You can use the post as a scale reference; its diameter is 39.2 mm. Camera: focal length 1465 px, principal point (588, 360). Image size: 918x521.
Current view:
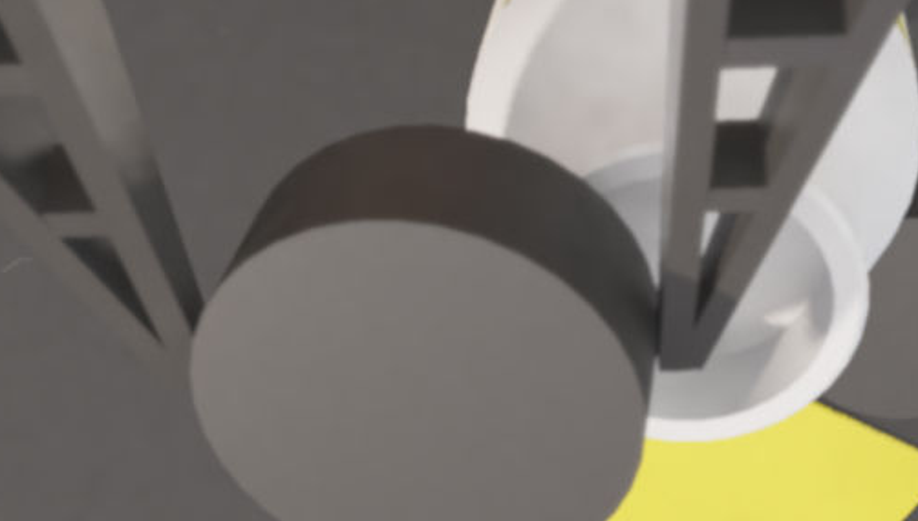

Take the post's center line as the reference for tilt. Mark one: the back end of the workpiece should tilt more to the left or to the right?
right
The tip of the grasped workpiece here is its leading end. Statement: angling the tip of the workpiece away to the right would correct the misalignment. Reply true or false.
false
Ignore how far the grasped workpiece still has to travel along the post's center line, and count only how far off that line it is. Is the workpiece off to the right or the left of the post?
It's off to the left.
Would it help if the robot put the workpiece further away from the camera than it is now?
No
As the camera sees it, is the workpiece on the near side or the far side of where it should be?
the far side
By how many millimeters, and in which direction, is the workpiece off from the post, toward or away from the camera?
3.9 mm away from the camera
